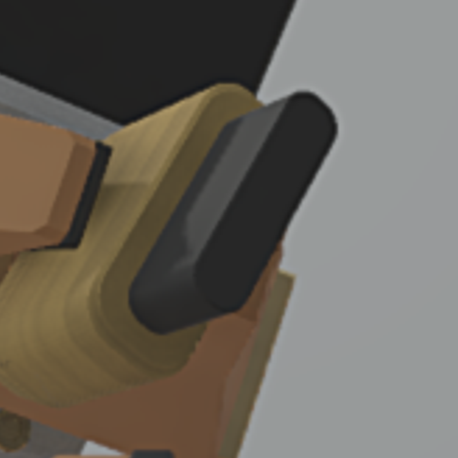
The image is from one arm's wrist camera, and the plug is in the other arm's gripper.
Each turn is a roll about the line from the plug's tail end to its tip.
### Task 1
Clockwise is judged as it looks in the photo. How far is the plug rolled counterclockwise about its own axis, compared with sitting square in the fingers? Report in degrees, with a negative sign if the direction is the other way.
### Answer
-17

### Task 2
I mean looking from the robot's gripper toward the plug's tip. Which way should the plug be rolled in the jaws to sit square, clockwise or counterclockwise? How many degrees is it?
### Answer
clockwise, 17°

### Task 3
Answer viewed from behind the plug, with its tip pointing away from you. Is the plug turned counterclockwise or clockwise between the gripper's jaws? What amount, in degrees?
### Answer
counterclockwise, 17°

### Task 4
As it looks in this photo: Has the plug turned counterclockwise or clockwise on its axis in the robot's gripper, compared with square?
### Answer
clockwise
